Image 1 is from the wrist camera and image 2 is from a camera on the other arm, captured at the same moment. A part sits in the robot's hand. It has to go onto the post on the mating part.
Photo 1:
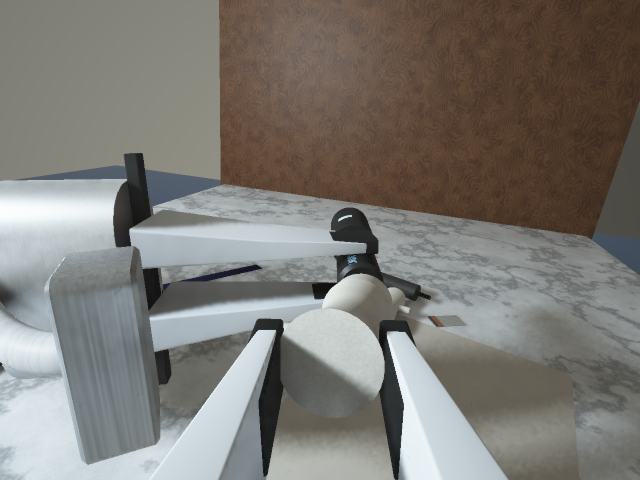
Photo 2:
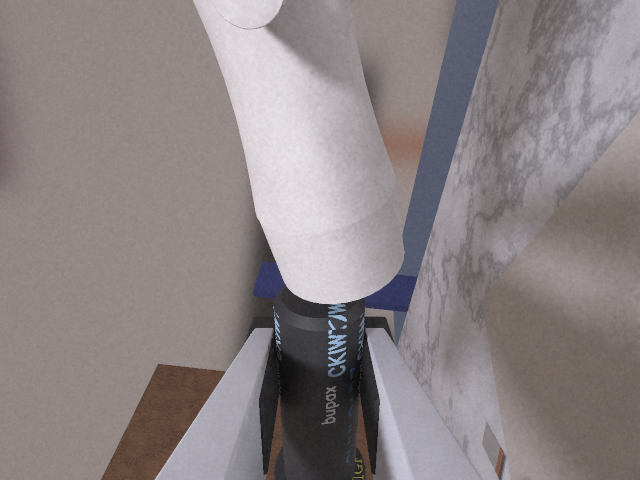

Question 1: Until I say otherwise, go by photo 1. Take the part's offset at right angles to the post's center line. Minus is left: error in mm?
-1.3 mm
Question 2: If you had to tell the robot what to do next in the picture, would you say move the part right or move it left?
I'd say move it right.
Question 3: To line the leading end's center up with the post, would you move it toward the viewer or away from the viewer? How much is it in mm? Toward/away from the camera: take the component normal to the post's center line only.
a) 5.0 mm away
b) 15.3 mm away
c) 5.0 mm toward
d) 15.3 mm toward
c
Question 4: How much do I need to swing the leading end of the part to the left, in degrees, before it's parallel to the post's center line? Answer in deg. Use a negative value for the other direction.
8.3
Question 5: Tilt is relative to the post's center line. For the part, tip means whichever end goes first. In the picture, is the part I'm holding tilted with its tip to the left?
No
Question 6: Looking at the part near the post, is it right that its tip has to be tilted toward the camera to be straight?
Yes
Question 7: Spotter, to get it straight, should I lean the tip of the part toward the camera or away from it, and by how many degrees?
Toward the camera, 15.4°
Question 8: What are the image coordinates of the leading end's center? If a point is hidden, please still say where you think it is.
[361, 304]
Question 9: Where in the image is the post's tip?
[360, 285]
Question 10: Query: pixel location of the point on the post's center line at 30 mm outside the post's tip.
[366, 314]
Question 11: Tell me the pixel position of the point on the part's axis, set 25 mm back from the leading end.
[354, 317]
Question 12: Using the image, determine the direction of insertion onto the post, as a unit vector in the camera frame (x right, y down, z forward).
[0.03, -0.27, 0.96]
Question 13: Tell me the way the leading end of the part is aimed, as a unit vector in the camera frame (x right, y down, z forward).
[0.22, -0.03, 0.97]
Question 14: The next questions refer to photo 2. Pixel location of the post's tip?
[319, 294]
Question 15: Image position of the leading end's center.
[341, 258]
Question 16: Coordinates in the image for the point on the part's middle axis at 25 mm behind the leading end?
[316, 162]
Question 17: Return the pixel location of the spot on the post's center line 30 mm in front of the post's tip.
[319, 175]
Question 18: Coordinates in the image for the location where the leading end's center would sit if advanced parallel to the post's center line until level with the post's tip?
[340, 295]
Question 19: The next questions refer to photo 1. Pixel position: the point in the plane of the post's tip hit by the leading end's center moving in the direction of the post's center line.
[359, 295]
